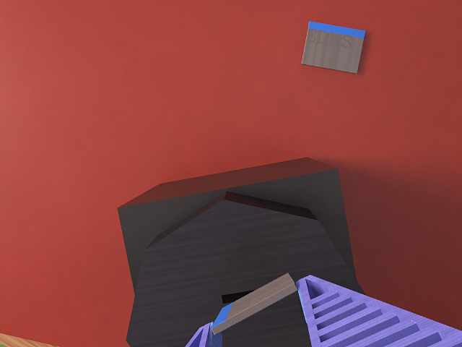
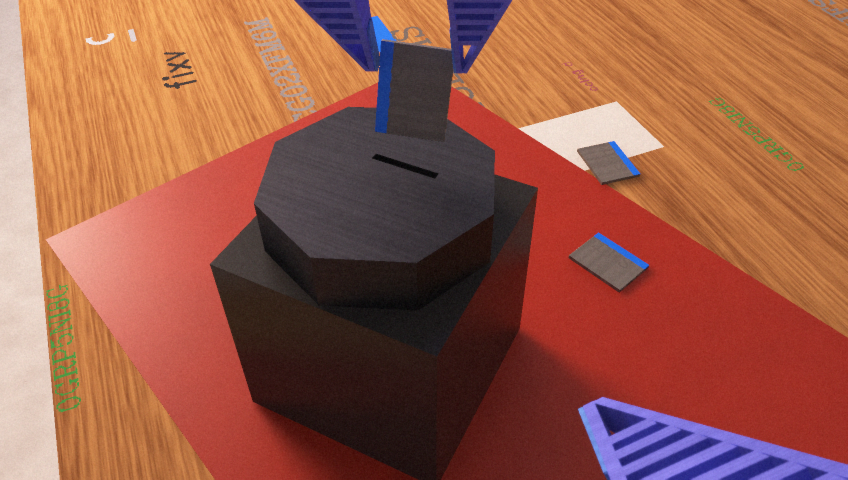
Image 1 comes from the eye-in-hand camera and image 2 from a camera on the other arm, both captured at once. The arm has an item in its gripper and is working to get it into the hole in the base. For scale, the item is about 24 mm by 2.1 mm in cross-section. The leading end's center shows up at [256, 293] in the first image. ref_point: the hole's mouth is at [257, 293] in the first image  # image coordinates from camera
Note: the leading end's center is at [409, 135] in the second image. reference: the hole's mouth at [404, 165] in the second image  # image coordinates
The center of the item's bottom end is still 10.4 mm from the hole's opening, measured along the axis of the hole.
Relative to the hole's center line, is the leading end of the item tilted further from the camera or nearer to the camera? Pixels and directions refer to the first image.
Further
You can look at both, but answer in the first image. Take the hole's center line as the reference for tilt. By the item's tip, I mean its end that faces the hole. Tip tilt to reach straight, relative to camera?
13° toward the camera.
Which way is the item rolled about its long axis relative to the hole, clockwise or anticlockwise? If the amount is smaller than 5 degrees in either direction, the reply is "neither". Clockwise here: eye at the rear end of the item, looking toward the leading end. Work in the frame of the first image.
Anticlockwise
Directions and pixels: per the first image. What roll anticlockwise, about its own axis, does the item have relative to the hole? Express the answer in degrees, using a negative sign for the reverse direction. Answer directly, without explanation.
18
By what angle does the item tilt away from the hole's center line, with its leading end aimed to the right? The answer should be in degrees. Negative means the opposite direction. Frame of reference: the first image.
1
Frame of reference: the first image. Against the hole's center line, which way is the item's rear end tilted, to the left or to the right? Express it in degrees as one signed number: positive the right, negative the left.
-1
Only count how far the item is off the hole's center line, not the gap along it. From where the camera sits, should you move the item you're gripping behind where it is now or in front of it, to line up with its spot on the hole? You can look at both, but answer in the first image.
Behind
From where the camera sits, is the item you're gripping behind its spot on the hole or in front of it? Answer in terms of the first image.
In front
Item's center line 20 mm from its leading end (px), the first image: [255, 302]
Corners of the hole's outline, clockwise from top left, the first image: [221, 295], [292, 283], [294, 292], [222, 303]
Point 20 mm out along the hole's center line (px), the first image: [259, 317]
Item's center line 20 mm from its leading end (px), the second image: [415, 80]
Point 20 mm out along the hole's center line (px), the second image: [403, 119]
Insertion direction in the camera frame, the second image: [0.01, 0.70, 0.71]
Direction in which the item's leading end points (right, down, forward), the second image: [-0.10, 0.83, 0.55]
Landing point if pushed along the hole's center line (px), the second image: [410, 159]
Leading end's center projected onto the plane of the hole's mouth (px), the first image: [256, 282]
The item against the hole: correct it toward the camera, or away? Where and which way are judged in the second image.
toward the camera
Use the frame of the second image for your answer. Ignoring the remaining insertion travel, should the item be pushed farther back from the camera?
No.
